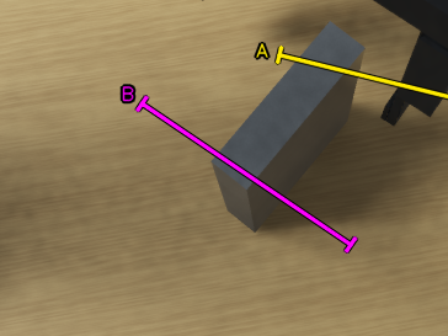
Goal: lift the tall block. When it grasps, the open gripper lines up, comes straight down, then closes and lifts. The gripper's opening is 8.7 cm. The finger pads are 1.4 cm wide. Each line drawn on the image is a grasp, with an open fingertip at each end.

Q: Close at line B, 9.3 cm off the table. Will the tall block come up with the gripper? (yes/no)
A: no
